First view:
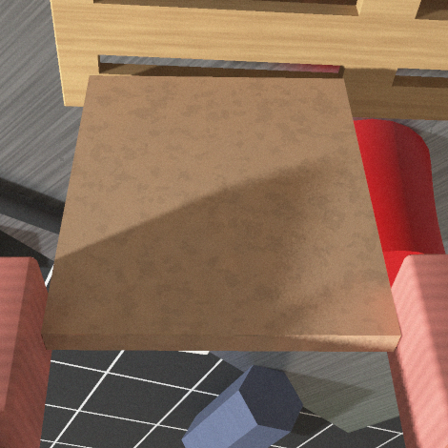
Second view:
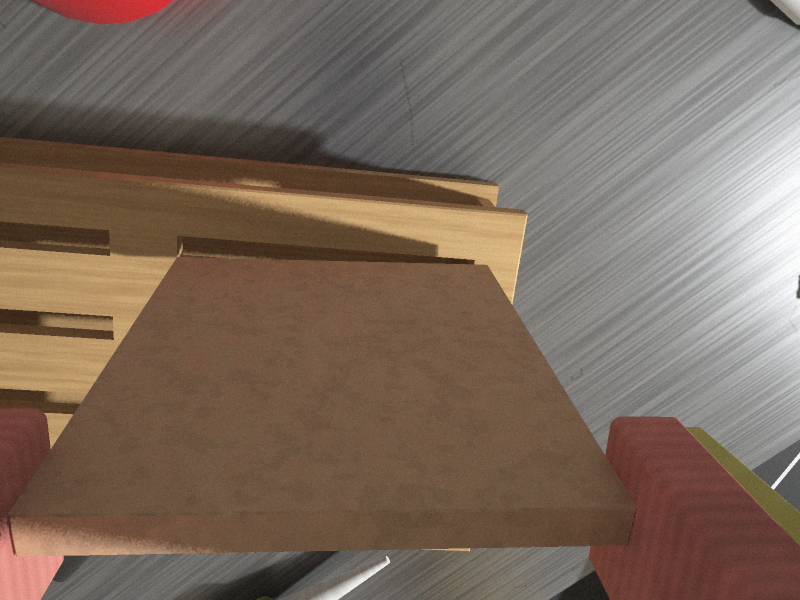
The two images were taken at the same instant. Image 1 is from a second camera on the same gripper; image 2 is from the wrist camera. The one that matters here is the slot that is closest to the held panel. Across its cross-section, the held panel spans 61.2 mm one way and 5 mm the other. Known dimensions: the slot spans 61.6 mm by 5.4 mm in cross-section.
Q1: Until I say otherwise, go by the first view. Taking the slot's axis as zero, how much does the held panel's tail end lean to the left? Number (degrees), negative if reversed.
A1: 1

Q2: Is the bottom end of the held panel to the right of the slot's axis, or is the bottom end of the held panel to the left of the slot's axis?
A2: left

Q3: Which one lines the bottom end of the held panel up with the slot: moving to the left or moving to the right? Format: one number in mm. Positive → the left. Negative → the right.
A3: -1.6

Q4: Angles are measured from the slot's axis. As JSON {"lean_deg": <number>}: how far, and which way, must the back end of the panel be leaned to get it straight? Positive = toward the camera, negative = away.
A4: {"lean_deg": -2}

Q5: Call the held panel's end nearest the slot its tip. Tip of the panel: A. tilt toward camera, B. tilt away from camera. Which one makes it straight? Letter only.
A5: A

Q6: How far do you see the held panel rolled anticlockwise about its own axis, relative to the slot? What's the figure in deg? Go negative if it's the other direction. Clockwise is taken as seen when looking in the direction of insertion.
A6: 3

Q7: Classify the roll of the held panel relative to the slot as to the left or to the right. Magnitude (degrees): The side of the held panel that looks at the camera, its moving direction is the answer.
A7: left, 3°

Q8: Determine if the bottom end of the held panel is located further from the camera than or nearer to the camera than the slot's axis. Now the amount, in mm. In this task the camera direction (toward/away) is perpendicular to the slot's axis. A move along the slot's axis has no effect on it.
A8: nearer, 0.4 mm
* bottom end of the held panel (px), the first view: (216, 85)
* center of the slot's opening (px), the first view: (222, 69)
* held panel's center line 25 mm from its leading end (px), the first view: (217, 153)
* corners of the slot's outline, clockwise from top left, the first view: (97, 54), (345, 65), (340, 83), (98, 73)
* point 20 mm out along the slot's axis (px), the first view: (225, 121)
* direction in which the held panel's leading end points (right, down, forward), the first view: [0.00, -0.78, 0.62]
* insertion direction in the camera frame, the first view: [-0.03, -0.80, 0.60]
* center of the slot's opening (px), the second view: (328, 260)
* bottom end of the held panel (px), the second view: (335, 272)
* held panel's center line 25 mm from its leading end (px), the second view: (335, 324)
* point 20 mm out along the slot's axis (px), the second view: (324, 293)
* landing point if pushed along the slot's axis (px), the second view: (336, 262)
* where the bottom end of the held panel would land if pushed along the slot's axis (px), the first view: (215, 68)
